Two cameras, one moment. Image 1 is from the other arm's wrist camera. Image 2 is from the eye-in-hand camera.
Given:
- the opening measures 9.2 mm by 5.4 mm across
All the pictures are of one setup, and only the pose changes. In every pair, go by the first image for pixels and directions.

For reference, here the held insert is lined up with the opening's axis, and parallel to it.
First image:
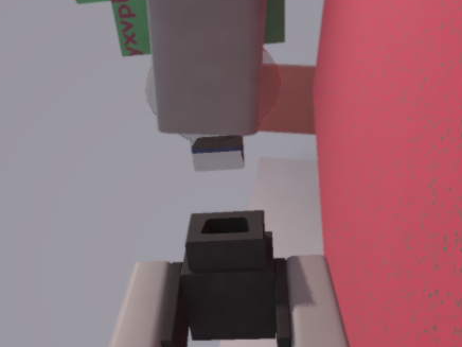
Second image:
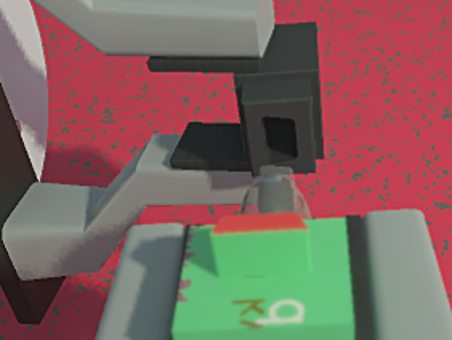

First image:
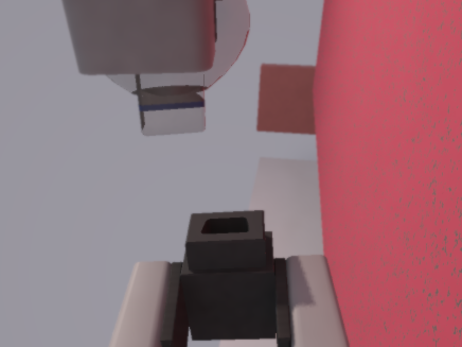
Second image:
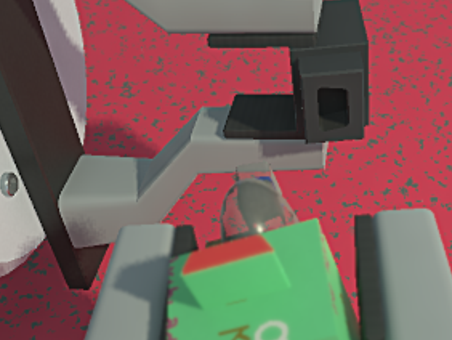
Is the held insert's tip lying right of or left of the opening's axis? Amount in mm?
Left, 6 mm

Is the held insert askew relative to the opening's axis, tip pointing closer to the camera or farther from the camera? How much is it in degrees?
Closer, 2.6°
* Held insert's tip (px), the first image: [173, 128]
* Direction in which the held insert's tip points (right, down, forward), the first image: [0.03, 0.82, 0.57]

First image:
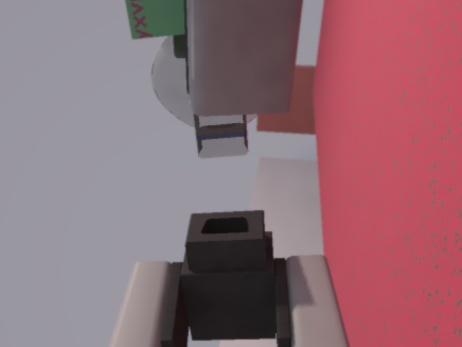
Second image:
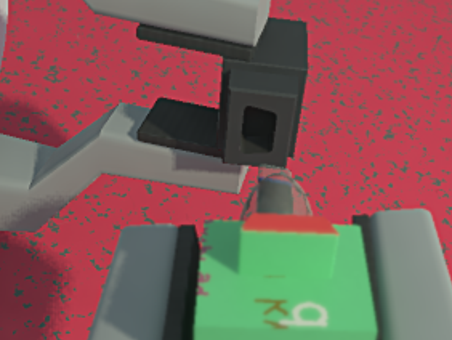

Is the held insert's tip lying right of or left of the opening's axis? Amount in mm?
Right, 1 mm

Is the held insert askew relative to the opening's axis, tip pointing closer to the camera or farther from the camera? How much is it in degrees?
Closer, 2.3°
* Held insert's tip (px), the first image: [223, 151]
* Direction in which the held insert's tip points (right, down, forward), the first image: [0.09, 0.81, 0.58]

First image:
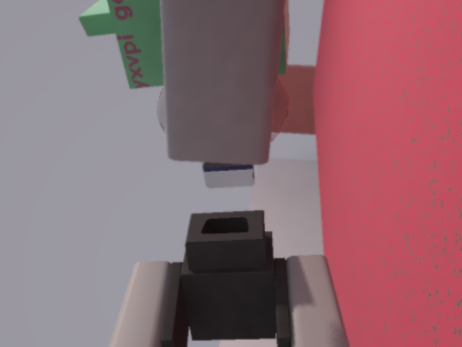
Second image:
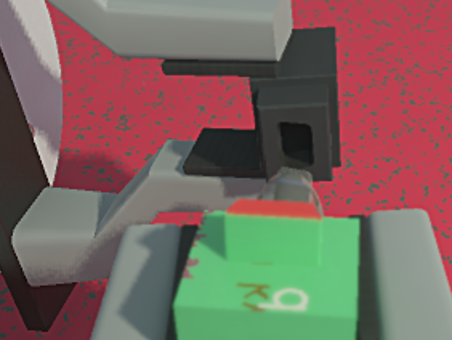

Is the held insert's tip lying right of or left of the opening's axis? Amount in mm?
Right, 2 mm

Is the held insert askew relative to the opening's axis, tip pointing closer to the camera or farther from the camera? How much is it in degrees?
Farther, 3.0°
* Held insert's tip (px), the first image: [231, 180]
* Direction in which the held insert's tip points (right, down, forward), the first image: [0.14, 0.75, 0.65]

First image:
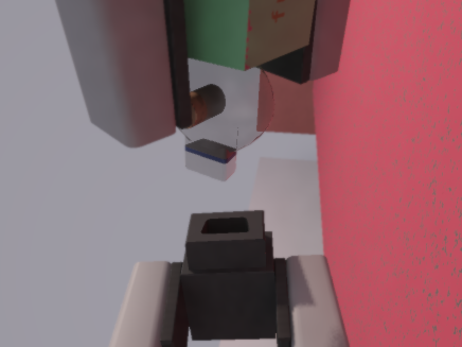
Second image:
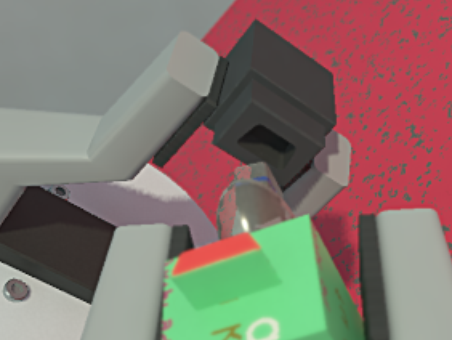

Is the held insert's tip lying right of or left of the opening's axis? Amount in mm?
Left, 2 mm

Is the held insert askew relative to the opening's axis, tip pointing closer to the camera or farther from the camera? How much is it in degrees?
Farther, 1.2°
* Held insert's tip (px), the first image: [211, 170]
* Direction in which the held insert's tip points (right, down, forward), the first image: [-0.03, 0.78, 0.63]
